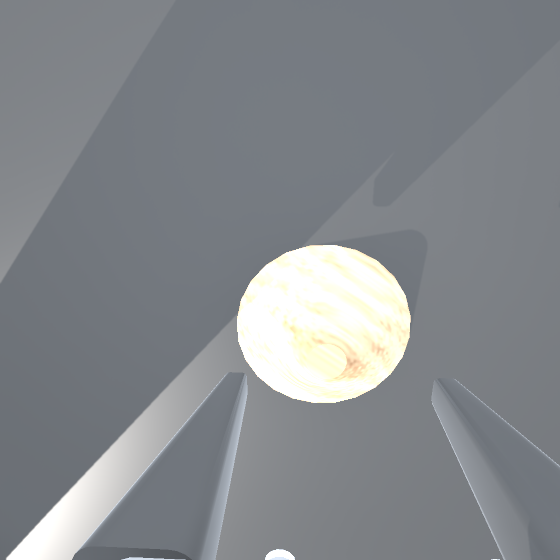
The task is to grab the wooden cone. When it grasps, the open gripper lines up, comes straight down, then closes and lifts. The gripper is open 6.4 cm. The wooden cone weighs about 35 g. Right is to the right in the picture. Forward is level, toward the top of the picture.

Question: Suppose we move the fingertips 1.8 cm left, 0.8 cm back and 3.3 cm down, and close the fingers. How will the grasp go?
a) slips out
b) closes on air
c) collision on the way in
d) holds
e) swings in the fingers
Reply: c
